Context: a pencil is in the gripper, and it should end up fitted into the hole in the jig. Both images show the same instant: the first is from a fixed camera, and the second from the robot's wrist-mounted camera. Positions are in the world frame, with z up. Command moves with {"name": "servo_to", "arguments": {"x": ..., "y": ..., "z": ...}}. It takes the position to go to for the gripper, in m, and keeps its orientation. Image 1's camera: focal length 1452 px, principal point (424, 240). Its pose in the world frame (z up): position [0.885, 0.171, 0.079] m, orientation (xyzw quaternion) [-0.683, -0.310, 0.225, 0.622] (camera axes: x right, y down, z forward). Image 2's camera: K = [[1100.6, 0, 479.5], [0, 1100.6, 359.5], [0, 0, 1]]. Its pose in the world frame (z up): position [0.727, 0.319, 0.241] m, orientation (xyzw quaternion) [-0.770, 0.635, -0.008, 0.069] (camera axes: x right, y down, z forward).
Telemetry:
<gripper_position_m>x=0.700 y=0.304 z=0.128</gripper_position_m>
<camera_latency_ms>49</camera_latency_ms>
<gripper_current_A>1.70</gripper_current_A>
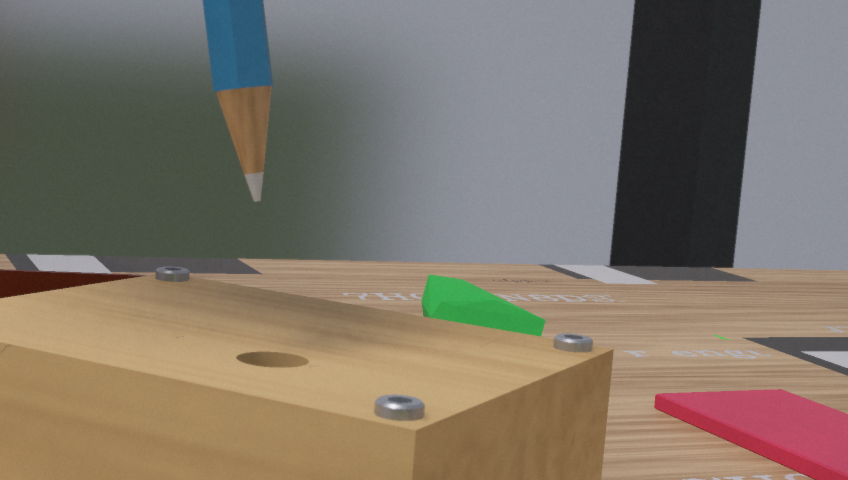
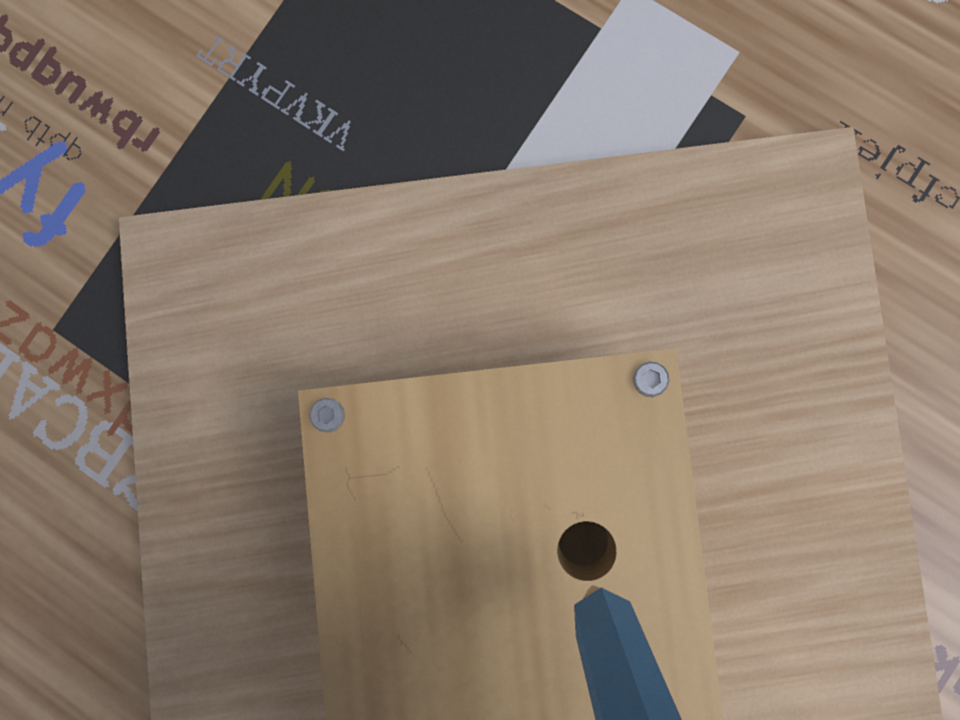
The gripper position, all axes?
x=0.700 y=0.304 z=0.128
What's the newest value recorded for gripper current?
1.70 A
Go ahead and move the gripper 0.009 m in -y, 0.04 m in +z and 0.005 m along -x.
{"name": "servo_to", "arguments": {"x": 0.695, "y": 0.295, "z": 0.168}}
